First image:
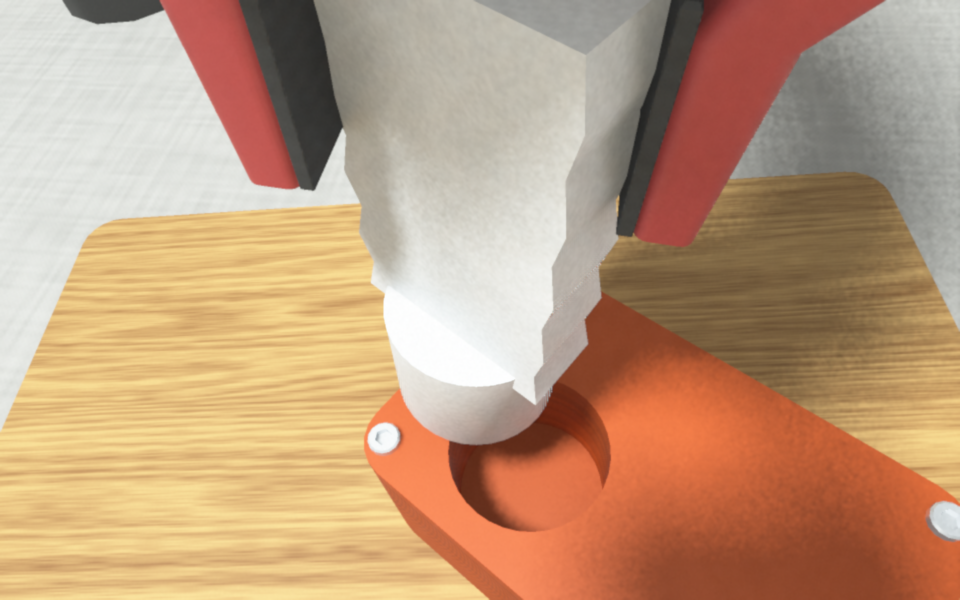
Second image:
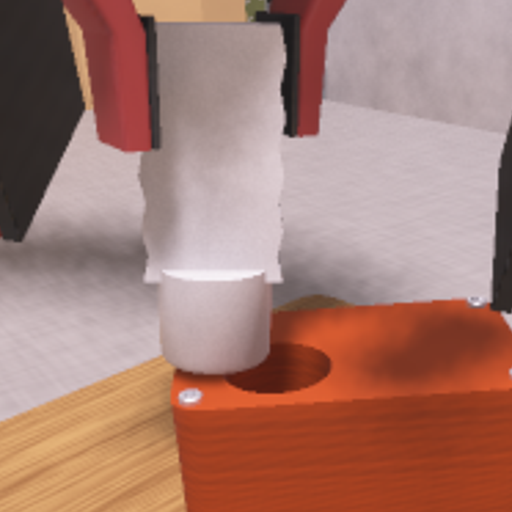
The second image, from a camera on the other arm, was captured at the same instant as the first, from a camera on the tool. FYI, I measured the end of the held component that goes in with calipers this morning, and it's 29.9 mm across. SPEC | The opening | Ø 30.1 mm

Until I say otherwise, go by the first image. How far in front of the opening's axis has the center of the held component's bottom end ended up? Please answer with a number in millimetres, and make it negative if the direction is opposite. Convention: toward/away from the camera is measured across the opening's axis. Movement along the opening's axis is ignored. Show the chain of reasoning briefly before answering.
The first image: tip at [476, 374], opening at [528, 448]
The second image: tip at [215, 352], opening at [276, 367]
Let g be the gap along the axis, d the offset away from the first image's camera, and s the offset to the right in the first image
s ≈ -8.0 mm
In the first image it looks 14.6 mm out along the axis: 0.37 g + 0.93 d + 0.08 s = 14.6
In the second image it looks 5.2 mm out along the axis: 0.89 g + 0.32 d + 0.32 s = 5.2
Solving: g = 3.3 mm, d = 15.1 mm
Answer: -15.1

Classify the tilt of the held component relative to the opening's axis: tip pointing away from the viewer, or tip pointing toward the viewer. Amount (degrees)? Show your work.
If it were straight, the held component would be seen about 28° from end-on
It's seen about 27° from end-on
Its top leans 28 - 27 = 1° toward the viewer, so its tip points away from the viewer
Answer: Away, 1°

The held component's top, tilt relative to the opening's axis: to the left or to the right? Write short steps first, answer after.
Tip at [476, 374]
50 mm back along its center line: [475, 199]
If it were straight, that would be at [442, 195]
The difference has a component of 32.4 px to the right
At about 7.63 px/mm, that's 32.4 / 7.63 = 4.2 mm
Its top leans asin(4.2 / 50) = 5° that way, so its tip points to the left
Answer: Right
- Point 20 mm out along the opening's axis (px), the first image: [525, 402]
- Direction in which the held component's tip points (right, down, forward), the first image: [0.00, 0.55, 0.83]
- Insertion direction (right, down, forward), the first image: [0.09, 0.56, 0.82]
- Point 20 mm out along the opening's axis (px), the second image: [271, 298]
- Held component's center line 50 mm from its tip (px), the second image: [212, 167]
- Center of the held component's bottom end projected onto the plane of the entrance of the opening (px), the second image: [216, 363]
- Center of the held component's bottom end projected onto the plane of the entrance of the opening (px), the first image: [477, 382]
